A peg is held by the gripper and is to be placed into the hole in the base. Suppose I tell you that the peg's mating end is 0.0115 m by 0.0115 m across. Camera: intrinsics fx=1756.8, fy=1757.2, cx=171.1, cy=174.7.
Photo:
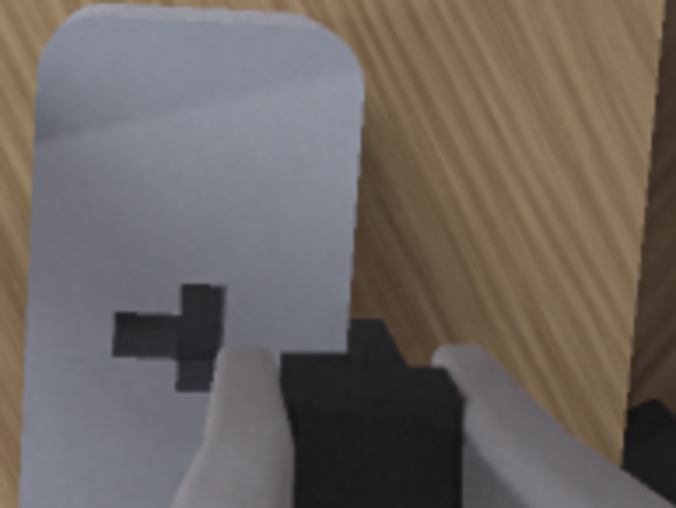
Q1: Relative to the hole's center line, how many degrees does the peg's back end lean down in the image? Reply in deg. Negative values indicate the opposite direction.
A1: 0
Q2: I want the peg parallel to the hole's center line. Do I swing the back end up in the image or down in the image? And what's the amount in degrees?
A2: 0 degrees
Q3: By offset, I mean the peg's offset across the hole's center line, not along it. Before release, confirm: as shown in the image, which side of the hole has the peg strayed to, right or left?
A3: Right
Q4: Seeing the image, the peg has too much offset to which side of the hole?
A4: The right
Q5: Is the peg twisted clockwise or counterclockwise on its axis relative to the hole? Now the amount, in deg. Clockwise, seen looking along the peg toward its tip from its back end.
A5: counterclockwise, 3 degrees
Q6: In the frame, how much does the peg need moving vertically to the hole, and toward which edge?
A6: 2 mm, toward the top edge
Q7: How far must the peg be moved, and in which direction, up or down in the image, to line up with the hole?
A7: 2 mm up
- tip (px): [331, 368]
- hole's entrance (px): [168, 337]
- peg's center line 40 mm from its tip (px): [372, 481]
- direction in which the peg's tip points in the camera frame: [-0.01, -0.15, 0.99]
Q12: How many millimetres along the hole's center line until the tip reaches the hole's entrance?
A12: Can't tell exactly from nearly end-on: about 0 to 20 mm. A side view would help.
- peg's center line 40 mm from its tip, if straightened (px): [372, 481]
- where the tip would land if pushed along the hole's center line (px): [325, 352]
